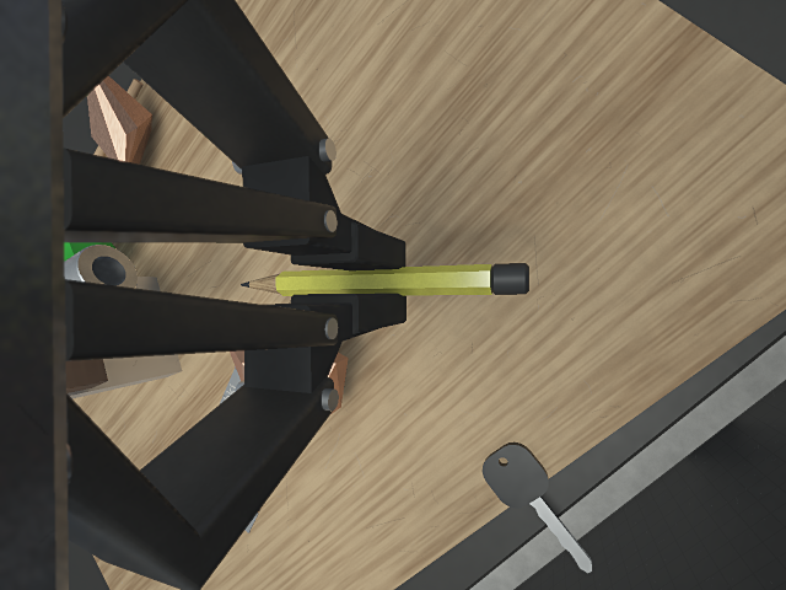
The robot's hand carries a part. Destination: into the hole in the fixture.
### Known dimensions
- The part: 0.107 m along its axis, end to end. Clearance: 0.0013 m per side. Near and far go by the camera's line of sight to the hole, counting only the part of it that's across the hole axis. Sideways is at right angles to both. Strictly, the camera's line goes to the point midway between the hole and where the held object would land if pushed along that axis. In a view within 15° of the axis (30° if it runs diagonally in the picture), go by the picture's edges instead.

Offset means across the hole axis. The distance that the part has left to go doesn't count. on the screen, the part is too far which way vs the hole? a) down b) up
a
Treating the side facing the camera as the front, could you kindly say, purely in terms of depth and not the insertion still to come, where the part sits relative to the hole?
Behind it
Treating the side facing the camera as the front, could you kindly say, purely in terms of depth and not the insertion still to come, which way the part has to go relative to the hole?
Toward the front
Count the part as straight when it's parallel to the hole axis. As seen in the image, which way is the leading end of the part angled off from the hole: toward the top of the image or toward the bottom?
top
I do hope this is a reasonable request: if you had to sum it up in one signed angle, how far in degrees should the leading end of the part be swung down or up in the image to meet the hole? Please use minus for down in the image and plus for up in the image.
-18°
